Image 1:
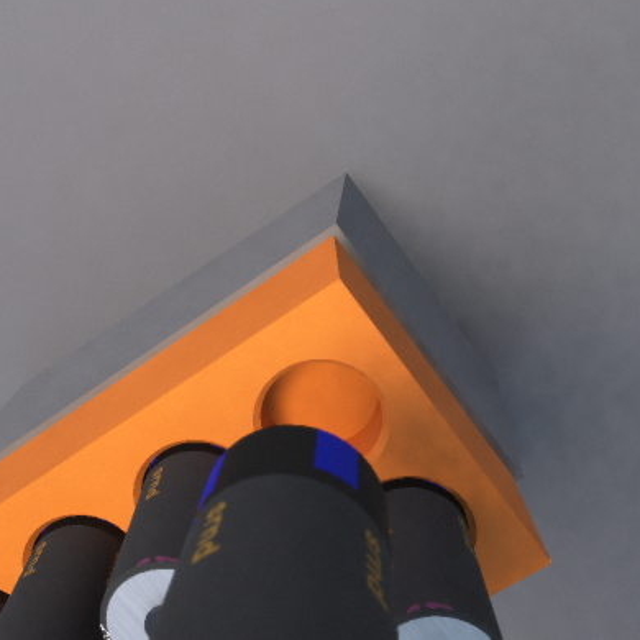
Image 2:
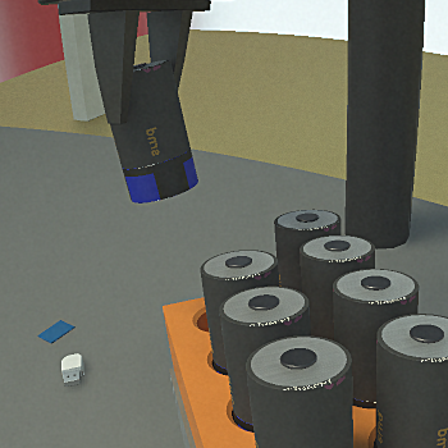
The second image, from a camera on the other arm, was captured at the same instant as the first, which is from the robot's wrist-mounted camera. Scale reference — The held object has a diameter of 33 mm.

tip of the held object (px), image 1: [295, 510]
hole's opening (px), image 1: [321, 422]
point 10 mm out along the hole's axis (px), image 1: [322, 442]
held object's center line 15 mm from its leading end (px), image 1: [287, 563]
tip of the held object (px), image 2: [164, 190]
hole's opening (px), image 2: [229, 315]
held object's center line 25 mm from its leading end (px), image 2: [152, 141]
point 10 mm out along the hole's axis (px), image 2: [227, 297]
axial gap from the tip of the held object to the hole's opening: 68.8 mm
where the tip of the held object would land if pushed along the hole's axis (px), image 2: [183, 317]
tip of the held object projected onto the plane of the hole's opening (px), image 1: [298, 344]
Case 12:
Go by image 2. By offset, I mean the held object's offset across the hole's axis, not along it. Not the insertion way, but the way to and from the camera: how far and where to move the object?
6.1 mm closer to the camera
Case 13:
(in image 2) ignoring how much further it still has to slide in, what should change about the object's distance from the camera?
make it closer
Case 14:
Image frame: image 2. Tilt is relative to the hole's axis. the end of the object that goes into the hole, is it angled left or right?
right
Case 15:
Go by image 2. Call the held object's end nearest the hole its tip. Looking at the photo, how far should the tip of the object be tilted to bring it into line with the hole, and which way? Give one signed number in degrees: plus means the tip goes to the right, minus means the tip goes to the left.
-7°
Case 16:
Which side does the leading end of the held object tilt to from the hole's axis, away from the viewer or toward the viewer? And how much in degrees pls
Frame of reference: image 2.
0 degrees
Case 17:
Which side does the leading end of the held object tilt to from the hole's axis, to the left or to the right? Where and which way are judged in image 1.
right
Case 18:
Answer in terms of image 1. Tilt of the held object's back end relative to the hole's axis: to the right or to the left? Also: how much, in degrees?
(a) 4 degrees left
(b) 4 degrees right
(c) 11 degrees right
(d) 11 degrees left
a
